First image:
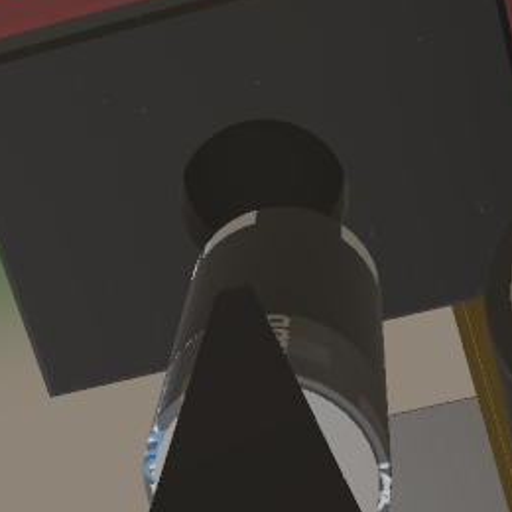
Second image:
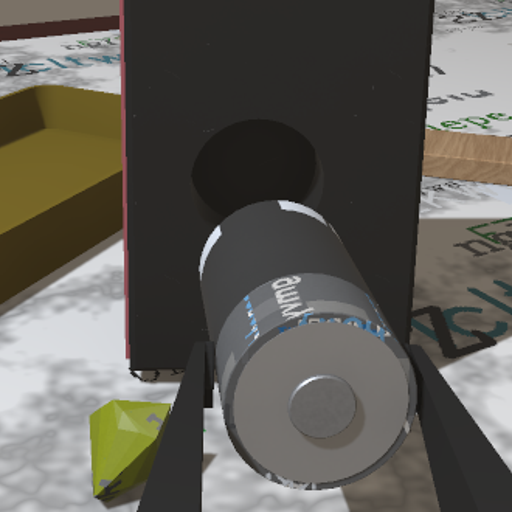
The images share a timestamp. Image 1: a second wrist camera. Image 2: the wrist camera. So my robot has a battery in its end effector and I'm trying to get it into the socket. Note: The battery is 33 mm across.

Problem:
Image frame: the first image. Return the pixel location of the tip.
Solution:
x=285, y=293

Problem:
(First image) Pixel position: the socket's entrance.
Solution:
x=263, y=199

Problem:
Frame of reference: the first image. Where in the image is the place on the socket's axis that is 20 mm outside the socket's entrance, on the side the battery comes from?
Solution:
x=264, y=237

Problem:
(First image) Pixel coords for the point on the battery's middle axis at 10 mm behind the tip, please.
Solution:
x=283, y=318

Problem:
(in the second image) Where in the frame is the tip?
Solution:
x=272, y=270

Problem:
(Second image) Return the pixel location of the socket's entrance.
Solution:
x=257, y=183

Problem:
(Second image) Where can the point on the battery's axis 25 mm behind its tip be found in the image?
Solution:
x=289, y=316

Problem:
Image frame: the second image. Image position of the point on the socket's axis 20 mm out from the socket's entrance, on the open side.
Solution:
x=263, y=210

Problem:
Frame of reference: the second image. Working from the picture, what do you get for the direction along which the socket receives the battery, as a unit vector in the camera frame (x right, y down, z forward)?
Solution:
[-0.04, -0.30, 0.95]

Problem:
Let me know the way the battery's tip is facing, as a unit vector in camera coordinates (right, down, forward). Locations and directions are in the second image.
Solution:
[-0.09, -0.25, 0.96]

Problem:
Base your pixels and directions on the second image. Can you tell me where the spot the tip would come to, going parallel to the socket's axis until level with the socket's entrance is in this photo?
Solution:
x=257, y=195

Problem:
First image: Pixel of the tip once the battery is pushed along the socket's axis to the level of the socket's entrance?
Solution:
x=280, y=195

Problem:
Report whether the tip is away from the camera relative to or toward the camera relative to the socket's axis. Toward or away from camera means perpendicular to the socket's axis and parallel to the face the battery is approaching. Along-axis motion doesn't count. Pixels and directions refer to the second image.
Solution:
away

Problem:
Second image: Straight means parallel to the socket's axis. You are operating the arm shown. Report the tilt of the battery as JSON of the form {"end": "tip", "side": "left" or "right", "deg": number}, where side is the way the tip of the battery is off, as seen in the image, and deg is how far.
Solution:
{"end": "tip", "side": "left", "deg": 3}

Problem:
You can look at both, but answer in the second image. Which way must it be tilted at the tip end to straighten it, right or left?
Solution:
right

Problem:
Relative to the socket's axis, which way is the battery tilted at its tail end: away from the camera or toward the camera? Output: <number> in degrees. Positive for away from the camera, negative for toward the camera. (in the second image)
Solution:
-3

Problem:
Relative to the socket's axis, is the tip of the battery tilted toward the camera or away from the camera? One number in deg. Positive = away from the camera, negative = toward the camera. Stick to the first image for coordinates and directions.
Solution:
2

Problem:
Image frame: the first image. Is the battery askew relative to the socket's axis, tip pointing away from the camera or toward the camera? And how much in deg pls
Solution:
2 deg away
